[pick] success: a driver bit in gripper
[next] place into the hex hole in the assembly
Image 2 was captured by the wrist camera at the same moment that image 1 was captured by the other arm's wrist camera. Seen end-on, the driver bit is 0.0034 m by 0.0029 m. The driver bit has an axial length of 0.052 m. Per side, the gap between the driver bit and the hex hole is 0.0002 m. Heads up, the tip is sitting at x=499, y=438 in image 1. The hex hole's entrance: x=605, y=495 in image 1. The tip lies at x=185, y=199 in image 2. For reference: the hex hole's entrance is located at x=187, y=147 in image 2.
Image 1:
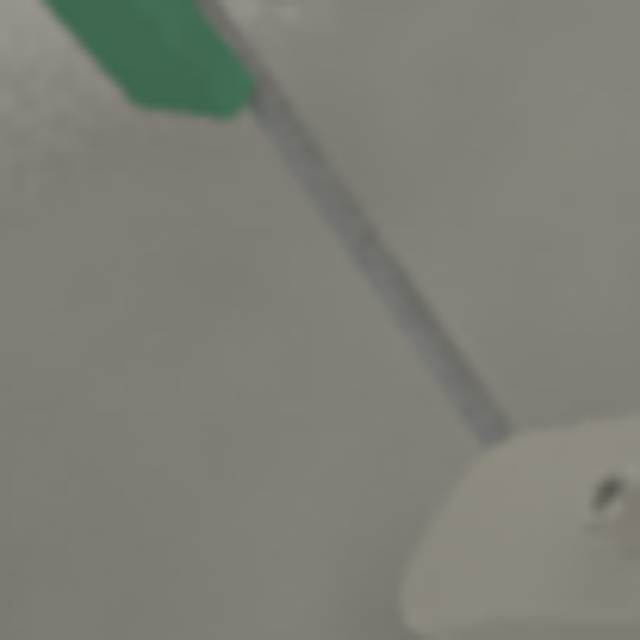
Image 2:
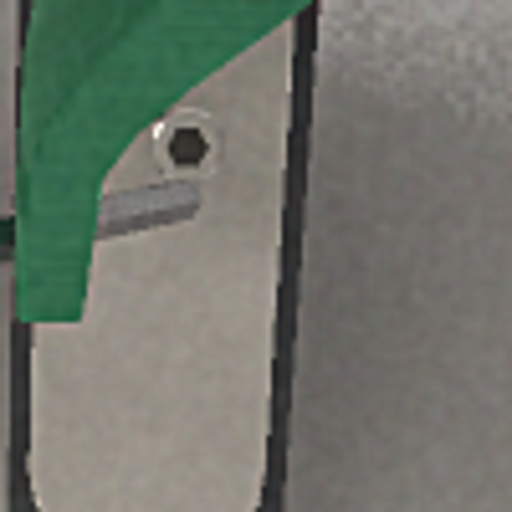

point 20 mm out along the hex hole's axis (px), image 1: x=426, y=357
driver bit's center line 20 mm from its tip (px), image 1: x=361, y=238
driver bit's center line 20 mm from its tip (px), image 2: x=89, y=219
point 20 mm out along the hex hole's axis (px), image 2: x=191, y=141
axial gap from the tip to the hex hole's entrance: 9.0 mm
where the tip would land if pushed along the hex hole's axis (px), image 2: x=183, y=199
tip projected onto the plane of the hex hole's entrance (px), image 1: x=576, y=497

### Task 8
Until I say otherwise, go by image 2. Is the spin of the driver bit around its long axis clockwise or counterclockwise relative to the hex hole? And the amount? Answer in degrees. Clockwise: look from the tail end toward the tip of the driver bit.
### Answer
Hard to tell from this view: probably between 12 degrees clockwise and 19 degrees counterclockwise. A closer look or another angle would help.

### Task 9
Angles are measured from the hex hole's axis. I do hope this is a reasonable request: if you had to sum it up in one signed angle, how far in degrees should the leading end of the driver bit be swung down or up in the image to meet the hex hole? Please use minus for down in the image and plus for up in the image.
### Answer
-4°

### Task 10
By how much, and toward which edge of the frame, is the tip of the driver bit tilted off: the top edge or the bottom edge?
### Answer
4° toward the top edge

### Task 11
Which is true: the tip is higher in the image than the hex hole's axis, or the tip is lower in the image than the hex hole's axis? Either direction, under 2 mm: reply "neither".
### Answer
lower

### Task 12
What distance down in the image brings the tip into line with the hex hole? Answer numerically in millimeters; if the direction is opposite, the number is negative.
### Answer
-4.2

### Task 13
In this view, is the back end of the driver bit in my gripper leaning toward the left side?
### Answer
Yes

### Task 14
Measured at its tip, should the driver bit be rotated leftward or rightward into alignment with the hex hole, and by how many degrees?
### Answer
Leftward, 21°

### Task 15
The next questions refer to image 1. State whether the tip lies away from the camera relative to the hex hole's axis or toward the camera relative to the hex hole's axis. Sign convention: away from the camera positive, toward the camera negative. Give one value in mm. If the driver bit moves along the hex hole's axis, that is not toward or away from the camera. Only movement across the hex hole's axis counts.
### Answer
3.9

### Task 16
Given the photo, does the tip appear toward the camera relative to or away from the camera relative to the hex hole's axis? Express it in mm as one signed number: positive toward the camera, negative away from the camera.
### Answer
-3.9
